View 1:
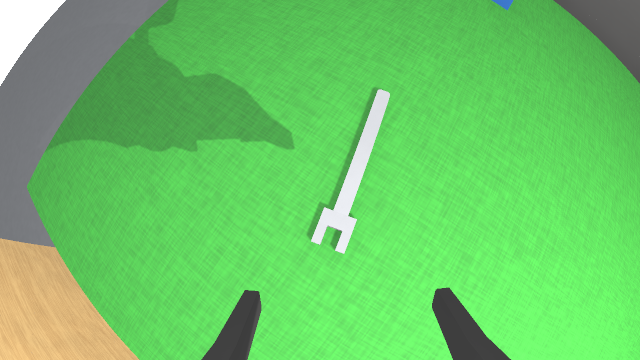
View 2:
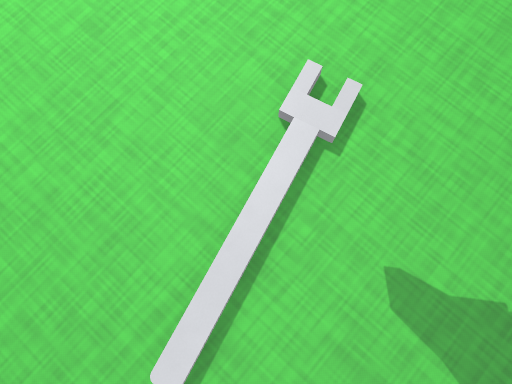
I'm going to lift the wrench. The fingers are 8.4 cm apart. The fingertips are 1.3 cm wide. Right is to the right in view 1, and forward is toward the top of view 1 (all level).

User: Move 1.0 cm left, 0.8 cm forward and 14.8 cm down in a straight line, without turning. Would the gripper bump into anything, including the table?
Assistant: No.
